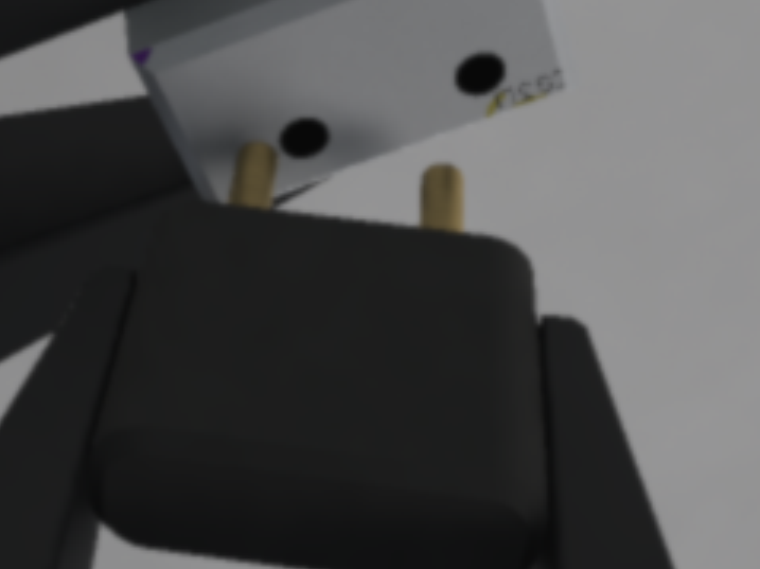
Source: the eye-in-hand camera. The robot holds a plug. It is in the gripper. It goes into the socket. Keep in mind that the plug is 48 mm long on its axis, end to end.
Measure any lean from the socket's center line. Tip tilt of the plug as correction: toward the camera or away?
As correction, the tip should be tilted 6° toward the camera.
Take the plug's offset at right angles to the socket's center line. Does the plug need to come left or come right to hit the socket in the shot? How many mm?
Right, 6 mm
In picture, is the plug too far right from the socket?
No
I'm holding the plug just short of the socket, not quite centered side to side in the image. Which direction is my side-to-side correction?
Rightward.
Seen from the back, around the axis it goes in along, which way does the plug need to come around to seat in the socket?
Counterclockwise
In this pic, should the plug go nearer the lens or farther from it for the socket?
Nearer
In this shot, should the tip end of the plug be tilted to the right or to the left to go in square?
It should be tilted to the left.
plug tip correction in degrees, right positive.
-12
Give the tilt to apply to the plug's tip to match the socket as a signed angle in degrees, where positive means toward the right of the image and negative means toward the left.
-12°
